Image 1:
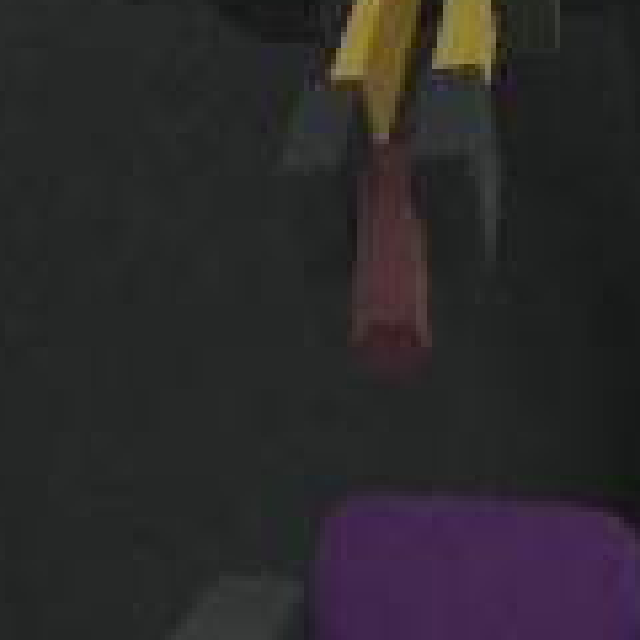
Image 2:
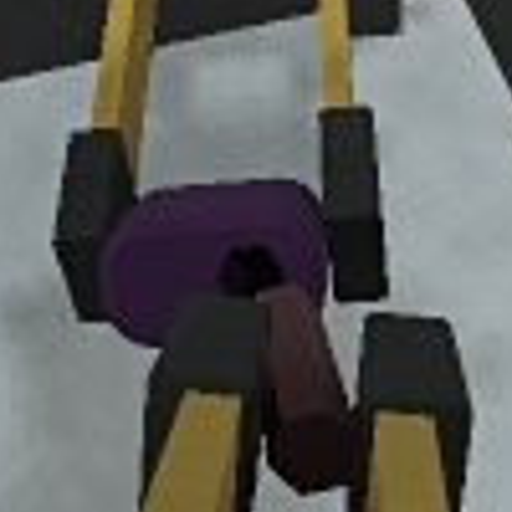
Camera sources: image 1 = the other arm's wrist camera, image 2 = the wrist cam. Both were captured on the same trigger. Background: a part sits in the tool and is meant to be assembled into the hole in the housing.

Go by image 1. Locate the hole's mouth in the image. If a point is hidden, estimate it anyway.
(424, 545)
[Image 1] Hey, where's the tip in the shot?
(392, 348)
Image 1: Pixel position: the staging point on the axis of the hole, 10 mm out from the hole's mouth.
(431, 478)
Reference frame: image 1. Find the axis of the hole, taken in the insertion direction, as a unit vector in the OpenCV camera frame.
[-0.01, 0.64, -0.77]
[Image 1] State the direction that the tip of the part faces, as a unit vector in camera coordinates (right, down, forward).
[0.11, 0.63, -0.77]
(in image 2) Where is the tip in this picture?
(283, 317)
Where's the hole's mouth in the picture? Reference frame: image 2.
(251, 277)
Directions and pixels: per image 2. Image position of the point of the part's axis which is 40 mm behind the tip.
(312, 443)
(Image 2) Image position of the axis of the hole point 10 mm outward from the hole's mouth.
(245, 296)
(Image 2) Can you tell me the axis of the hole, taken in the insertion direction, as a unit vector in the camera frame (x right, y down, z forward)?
[-0.05, -0.11, 0.99]
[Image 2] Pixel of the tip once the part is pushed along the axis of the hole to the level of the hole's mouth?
(293, 259)
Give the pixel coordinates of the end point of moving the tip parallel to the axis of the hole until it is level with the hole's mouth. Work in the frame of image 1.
(363, 526)
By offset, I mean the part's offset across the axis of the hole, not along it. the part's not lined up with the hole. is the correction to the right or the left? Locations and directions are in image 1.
to the right
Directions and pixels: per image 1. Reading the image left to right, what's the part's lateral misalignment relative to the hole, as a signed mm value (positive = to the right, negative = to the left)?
-6.5 mm
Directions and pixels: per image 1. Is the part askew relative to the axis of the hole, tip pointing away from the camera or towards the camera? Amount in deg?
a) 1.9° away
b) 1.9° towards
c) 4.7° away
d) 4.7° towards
b
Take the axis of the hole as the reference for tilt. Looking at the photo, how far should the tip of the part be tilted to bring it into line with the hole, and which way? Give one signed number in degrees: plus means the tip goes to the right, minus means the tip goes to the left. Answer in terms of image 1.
-6.5°
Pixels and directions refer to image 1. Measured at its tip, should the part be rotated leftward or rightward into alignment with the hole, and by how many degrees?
Leftward, 6.5°
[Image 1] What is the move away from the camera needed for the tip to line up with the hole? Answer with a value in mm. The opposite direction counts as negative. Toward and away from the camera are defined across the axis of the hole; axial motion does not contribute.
1.6
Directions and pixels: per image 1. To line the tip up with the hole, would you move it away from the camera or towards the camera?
Away
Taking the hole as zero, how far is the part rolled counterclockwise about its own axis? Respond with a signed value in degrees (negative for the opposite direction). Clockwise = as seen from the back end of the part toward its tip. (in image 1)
6.9
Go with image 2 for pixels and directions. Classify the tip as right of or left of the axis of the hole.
Right
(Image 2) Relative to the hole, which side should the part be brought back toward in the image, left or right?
Left
